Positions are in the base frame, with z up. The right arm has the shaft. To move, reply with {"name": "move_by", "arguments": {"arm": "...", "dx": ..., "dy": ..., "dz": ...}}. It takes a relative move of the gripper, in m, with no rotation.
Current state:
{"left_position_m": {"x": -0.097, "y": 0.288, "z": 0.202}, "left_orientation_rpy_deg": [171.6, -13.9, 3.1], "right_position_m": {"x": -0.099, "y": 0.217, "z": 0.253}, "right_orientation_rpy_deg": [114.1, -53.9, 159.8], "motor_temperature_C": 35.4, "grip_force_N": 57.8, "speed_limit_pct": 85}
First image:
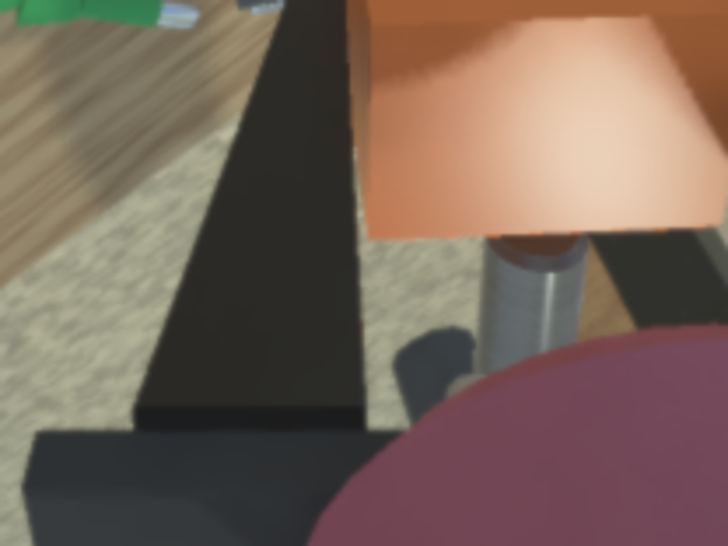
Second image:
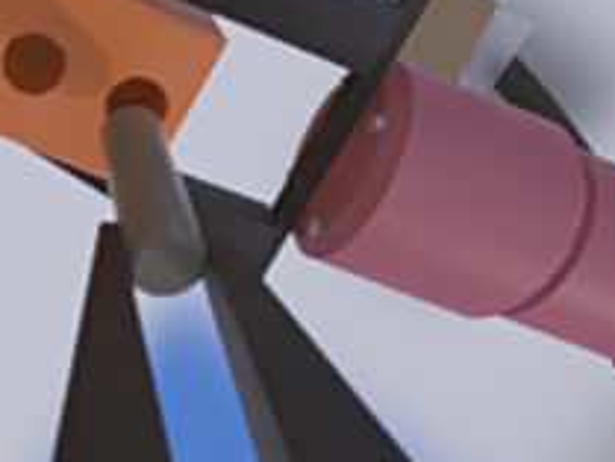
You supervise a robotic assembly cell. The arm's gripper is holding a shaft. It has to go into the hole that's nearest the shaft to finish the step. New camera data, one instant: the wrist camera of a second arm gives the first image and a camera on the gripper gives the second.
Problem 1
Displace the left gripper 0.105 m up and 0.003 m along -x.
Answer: {"name": "move_by", "arguments": {"arm": "left", "dx": -0.003, "dy": 0.000, "dz": 0.105}}
